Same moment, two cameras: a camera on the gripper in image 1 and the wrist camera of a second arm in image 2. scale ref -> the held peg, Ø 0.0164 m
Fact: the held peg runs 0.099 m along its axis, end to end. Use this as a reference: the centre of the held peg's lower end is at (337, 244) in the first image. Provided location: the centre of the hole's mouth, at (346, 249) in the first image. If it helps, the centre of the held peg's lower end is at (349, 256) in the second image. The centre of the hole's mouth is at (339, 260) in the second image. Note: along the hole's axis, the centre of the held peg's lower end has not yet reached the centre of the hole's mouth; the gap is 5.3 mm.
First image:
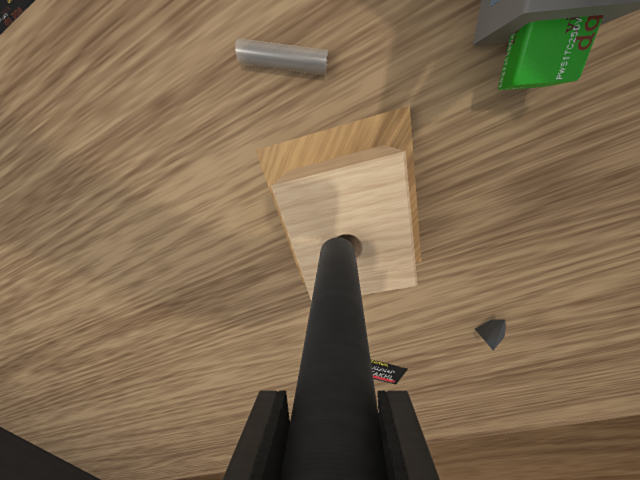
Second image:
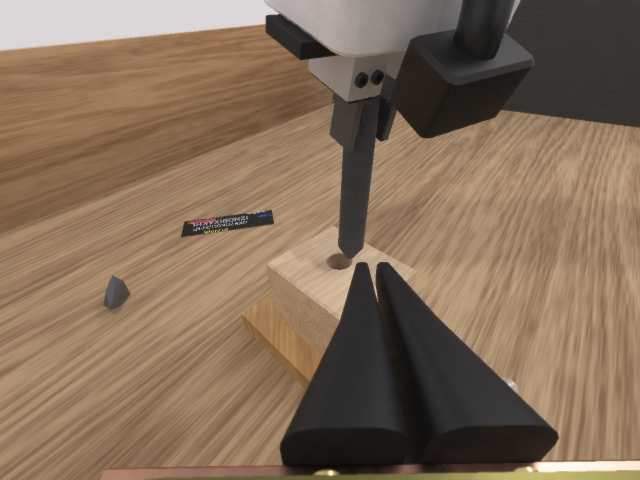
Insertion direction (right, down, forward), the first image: [0.06, -0.44, 0.90]

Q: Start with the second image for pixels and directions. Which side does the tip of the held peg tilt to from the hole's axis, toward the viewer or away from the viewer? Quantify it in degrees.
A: Away, 1.4°
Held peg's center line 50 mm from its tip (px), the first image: (336, 312)
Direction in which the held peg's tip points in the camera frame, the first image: [0.08, -0.40, 0.91]
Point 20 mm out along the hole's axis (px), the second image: (339, 236)
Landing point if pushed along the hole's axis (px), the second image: (349, 262)
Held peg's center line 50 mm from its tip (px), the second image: (355, 189)

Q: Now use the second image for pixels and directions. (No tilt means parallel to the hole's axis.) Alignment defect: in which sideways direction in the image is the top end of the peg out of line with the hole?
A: Right

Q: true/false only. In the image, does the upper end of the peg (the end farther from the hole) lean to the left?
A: false
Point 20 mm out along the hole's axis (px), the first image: (348, 269)
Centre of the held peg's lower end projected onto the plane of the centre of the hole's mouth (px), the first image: (337, 240)

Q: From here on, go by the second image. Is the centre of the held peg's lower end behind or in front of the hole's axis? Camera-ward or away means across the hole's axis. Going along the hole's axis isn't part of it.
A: In front

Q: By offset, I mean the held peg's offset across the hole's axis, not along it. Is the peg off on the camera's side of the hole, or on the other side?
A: the camera's side

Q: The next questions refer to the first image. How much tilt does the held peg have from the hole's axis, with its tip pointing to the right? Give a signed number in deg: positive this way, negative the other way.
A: 1.1

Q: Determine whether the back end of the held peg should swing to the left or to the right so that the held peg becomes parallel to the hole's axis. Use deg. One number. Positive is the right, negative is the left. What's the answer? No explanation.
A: 1.1

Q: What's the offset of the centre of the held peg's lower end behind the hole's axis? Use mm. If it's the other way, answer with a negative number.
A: -5.9

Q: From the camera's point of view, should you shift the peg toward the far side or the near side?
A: The far side
